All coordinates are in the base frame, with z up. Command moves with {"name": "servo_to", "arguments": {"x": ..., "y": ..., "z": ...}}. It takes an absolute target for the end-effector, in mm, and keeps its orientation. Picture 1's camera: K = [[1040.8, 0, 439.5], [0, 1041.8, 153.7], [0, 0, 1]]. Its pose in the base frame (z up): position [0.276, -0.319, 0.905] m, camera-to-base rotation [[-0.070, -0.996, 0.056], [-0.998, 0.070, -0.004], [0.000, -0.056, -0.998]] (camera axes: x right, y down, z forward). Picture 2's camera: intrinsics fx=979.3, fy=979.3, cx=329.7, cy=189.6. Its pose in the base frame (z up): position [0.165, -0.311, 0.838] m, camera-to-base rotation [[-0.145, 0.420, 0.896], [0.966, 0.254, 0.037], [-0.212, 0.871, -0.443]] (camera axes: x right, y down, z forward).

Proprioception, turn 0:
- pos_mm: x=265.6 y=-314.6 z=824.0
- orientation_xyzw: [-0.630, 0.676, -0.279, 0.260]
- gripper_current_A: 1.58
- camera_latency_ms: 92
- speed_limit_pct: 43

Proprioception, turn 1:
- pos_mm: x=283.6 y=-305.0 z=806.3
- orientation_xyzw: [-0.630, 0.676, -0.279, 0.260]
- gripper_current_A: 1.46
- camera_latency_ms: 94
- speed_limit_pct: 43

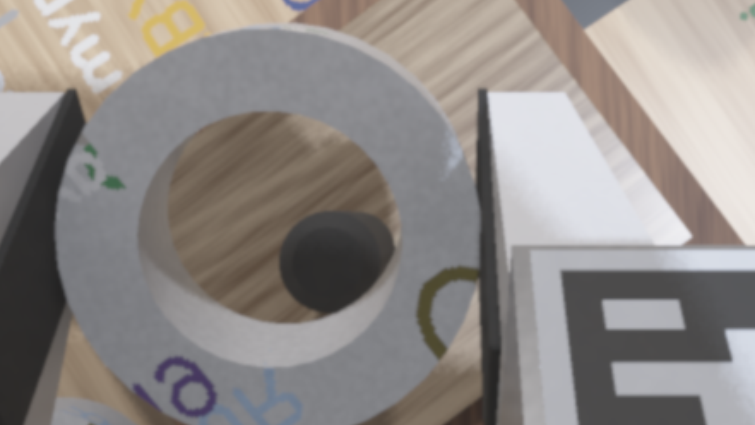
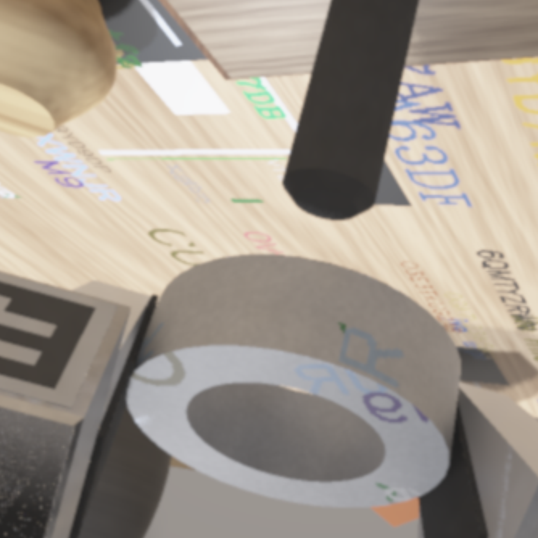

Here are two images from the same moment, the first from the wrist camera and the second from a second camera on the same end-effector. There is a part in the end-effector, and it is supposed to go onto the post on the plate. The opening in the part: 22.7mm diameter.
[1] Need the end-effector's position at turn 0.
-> x=265.6 y=-314.6 z=824.0

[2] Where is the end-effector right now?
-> x=283.6 y=-305.0 z=806.3

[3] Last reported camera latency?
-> 94 ms
